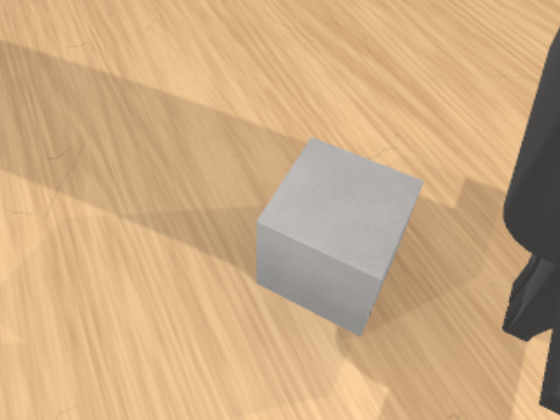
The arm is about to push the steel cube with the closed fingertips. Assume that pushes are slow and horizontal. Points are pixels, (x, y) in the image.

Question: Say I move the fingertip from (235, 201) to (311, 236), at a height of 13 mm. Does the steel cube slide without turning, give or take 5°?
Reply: Yes.
